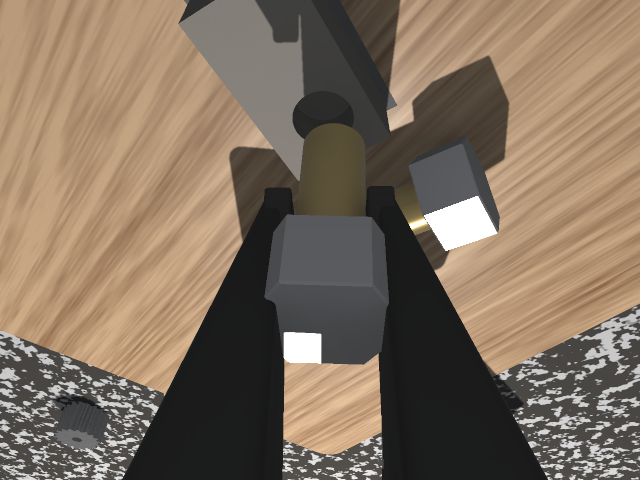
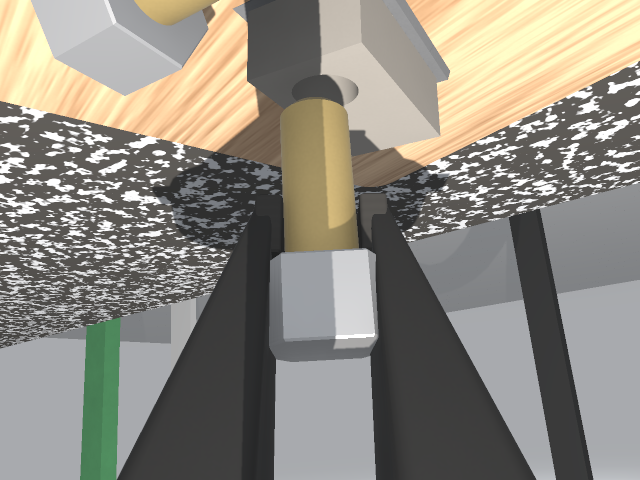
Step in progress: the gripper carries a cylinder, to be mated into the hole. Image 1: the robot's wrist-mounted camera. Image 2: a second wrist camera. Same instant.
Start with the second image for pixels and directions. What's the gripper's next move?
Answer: Swing the cylinder's tail end 3° left and 5° away from the camera, pivoting on its tip. Shift the cylinder 3 mm right and 3 mm away from the camera. Then slide it straight in.
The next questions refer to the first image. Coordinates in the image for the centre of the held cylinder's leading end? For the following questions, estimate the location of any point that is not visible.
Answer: (334, 143)
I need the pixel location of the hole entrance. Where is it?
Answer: (323, 119)
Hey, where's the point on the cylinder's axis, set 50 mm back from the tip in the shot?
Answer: (327, 292)
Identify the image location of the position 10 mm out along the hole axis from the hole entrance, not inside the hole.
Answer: (323, 138)
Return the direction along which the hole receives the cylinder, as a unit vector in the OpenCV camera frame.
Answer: [0.00, -0.68, 0.73]
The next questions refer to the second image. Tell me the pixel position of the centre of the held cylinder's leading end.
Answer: (313, 111)
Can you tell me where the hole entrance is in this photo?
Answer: (325, 92)
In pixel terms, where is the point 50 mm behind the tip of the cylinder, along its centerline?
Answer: (325, 310)
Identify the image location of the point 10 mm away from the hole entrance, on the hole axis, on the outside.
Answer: (325, 128)
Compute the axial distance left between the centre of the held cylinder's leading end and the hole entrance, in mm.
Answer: 7 mm
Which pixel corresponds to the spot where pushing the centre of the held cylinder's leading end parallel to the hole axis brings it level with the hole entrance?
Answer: (313, 85)
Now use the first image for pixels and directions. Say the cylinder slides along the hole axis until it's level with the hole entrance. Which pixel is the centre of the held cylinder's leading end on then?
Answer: (333, 129)
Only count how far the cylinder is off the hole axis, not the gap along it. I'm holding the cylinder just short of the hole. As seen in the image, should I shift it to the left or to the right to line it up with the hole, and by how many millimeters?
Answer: To the left, 3 mm
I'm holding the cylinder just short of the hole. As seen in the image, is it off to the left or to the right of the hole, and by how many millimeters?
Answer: To the right, 3 mm
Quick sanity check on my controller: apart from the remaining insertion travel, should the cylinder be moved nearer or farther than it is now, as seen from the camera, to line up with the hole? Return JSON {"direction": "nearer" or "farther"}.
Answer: {"direction": "nearer"}
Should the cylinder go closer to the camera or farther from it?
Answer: Closer
